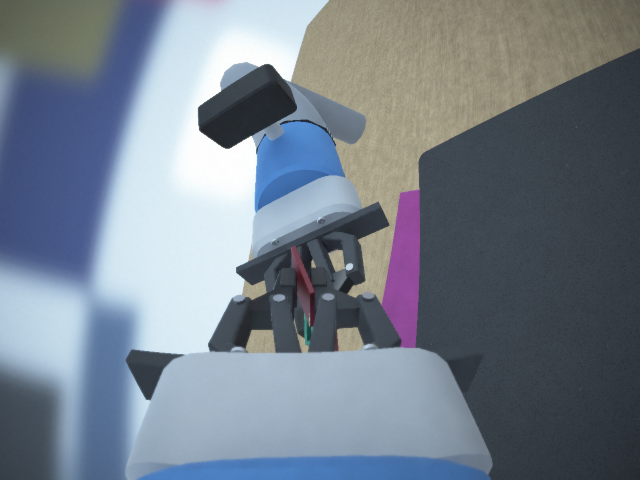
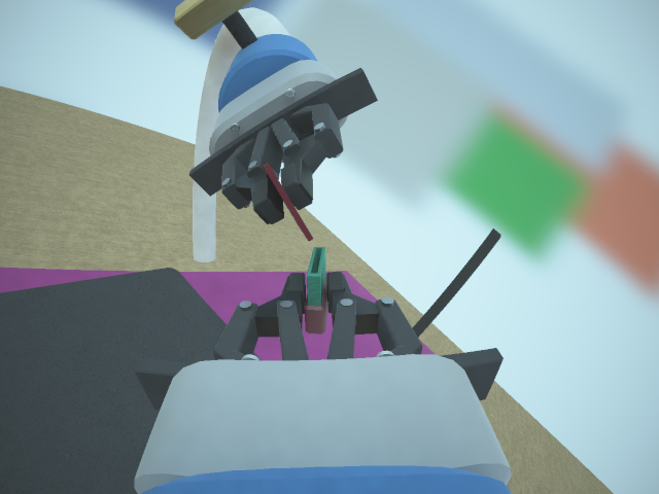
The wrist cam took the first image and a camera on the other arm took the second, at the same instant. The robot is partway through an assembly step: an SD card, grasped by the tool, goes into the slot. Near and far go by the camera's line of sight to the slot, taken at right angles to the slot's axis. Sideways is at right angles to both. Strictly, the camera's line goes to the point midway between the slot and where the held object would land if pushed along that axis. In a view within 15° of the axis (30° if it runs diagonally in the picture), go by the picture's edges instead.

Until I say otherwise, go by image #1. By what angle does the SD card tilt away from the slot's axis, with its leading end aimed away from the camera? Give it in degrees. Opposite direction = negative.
20
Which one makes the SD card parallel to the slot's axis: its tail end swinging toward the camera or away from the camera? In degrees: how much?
20 degrees away
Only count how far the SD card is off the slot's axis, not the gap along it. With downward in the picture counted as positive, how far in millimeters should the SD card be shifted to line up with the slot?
+3.6 mm
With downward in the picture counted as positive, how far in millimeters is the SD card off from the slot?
-3.6 mm
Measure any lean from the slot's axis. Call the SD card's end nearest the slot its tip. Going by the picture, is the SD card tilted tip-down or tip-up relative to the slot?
tip-down
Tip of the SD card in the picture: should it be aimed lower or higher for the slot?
higher
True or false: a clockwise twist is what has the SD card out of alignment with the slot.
False
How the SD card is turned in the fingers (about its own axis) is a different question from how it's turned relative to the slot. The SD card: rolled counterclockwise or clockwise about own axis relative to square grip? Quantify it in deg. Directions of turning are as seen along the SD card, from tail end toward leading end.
18 degrees counterclockwise
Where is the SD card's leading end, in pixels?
(303, 305)
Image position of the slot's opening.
(308, 318)
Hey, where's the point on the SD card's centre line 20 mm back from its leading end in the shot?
(302, 284)
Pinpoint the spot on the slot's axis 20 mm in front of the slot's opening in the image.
(288, 303)
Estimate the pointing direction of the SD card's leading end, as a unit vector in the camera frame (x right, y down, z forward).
[-0.03, 0.64, 0.77]
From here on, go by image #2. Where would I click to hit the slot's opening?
(316, 259)
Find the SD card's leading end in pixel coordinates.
(306, 233)
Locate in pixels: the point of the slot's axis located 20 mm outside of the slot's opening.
(315, 213)
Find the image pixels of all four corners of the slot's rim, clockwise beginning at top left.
(316, 247), (322, 248), (317, 273), (310, 273)
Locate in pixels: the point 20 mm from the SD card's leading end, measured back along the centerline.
(280, 191)
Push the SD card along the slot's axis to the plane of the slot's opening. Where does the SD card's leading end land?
(307, 260)
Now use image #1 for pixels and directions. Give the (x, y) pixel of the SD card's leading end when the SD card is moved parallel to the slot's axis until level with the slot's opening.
(315, 315)
